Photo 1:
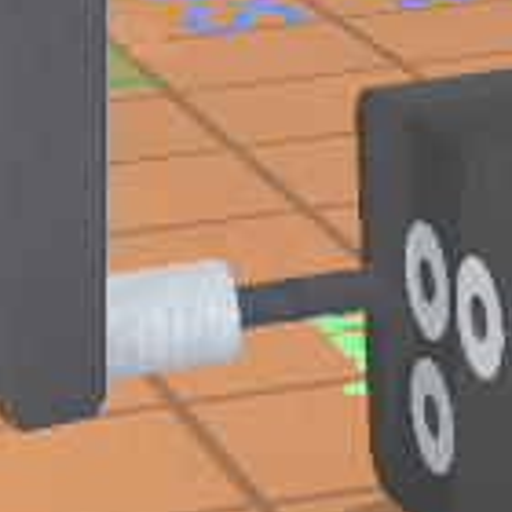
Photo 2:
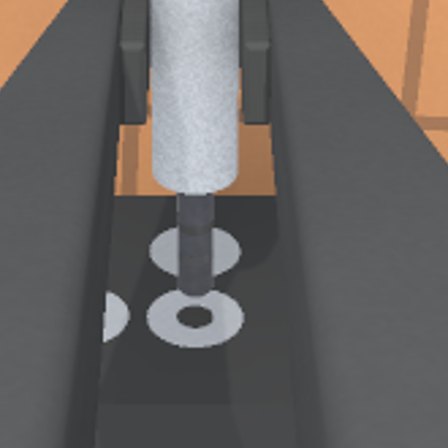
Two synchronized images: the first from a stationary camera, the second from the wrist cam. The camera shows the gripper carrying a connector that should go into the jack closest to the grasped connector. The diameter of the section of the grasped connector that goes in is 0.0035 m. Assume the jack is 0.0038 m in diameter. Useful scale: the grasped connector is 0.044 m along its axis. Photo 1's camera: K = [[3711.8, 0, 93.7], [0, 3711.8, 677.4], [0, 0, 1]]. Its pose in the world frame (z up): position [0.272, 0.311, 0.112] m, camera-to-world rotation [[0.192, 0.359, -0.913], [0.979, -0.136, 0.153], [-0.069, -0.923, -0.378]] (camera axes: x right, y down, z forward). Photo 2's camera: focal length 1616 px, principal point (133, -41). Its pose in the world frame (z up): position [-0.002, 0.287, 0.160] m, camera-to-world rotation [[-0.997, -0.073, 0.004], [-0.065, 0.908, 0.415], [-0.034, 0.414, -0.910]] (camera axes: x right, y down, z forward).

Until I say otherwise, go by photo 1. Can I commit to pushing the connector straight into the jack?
Yes. It's lined up and straight, so push it straight in.
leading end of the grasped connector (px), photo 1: (388, 285)
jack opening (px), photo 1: (427, 280)
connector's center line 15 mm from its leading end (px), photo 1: (212, 311)
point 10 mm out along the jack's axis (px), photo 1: (310, 298)
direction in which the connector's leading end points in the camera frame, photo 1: [0.96, -0.17, 0.23]
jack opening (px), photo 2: (195, 316)
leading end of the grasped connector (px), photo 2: (195, 290)
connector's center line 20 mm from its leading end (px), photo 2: (194, 117)
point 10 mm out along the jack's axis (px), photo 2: (194, 234)
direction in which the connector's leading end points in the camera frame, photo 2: [0.02, 0.91, 0.41]
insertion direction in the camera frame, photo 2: [0.02, 0.91, 0.41]
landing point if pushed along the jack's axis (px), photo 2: (195, 317)
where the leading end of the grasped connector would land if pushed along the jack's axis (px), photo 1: (427, 279)
